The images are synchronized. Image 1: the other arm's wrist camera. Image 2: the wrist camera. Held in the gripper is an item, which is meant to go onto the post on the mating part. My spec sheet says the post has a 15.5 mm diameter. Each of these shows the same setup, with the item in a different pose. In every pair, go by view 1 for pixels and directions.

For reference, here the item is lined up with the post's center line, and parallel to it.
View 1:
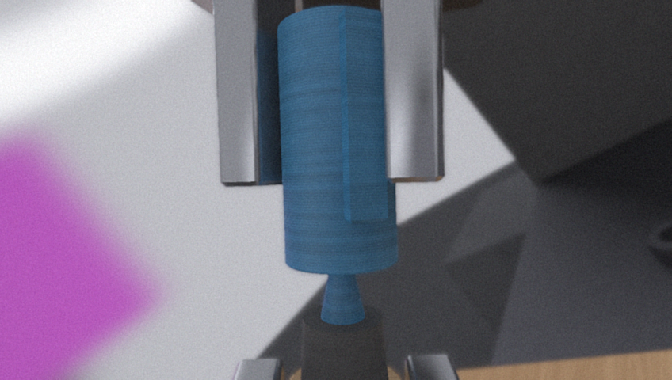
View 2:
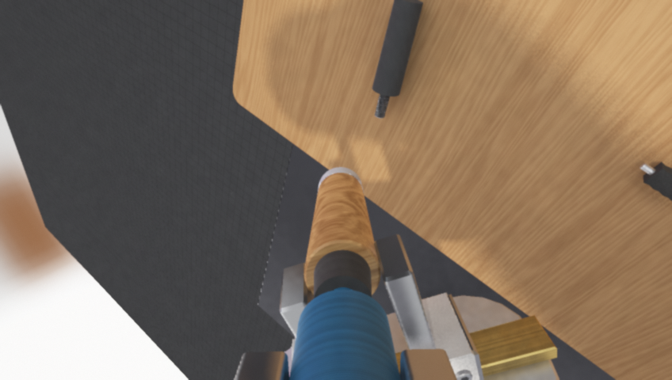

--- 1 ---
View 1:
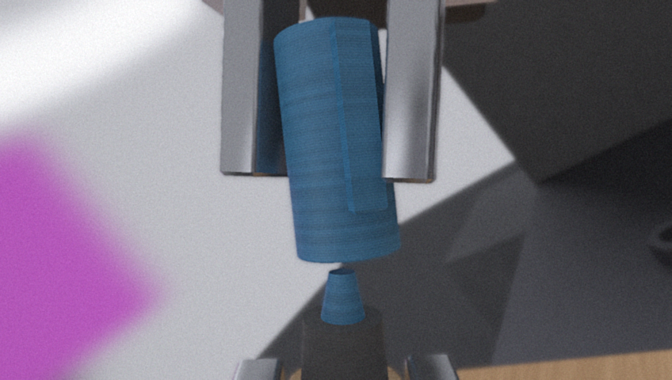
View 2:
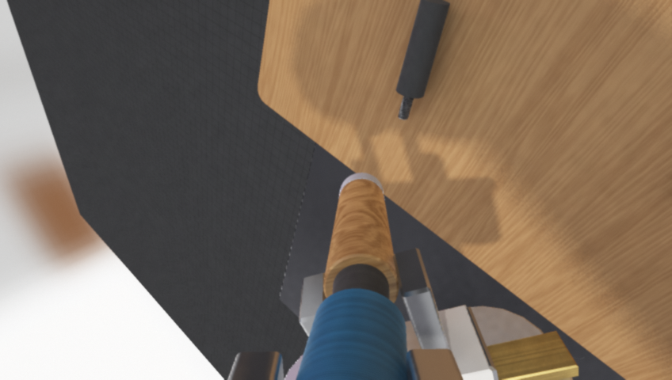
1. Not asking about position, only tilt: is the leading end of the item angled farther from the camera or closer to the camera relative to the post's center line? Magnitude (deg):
0 degrees
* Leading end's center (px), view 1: [348, 250]
